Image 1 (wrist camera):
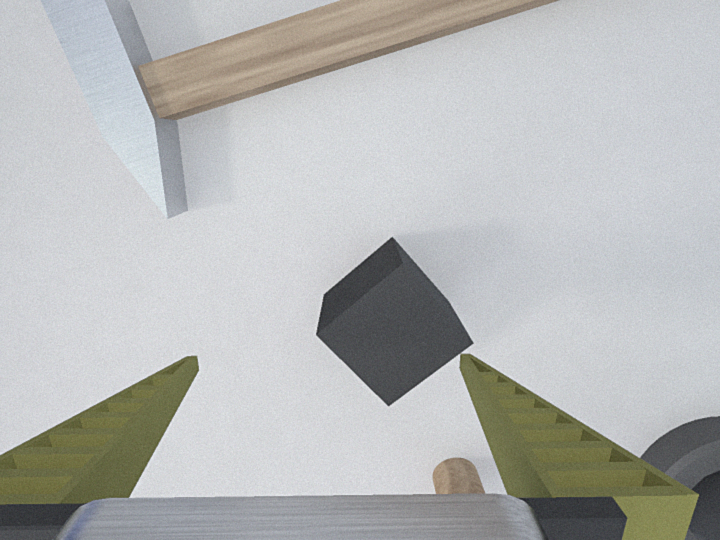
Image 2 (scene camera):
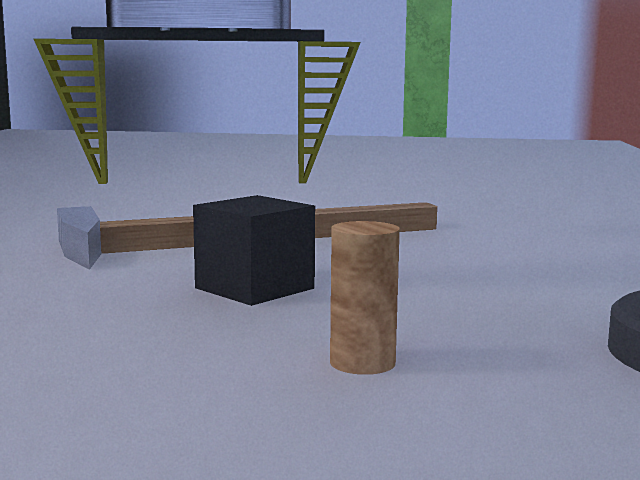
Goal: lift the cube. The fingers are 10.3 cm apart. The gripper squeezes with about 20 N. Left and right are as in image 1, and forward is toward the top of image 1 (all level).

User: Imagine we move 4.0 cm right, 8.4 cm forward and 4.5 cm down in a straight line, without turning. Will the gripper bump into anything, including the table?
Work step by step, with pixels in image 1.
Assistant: Path of the gripper's tip: (329, 361) to (423, 138)
Height above the table: 6.1 cm to 1.6 cm
Nothing is in the way.
Answer: No.
